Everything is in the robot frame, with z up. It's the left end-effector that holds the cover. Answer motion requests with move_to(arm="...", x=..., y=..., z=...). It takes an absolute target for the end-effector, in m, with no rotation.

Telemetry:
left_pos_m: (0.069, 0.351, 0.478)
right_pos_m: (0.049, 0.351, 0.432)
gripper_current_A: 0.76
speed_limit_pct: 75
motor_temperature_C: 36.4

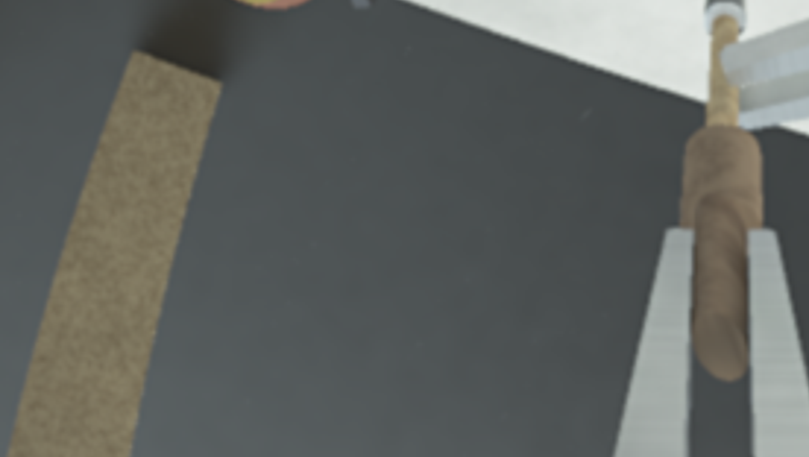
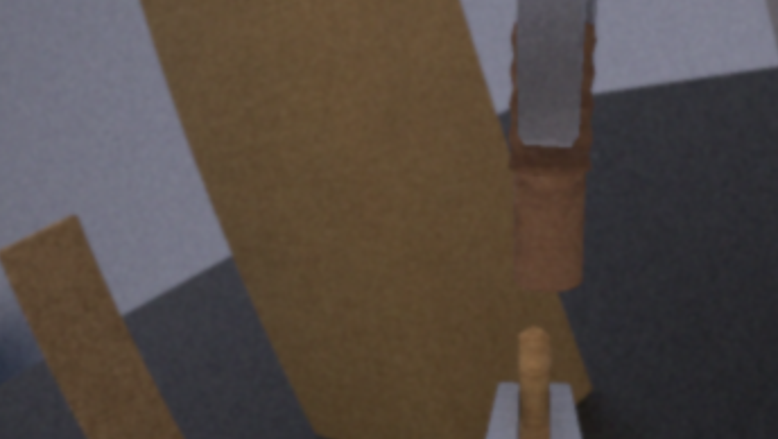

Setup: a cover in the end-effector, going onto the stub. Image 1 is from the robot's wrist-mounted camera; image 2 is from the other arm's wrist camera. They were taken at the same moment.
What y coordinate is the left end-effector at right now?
0.351 m
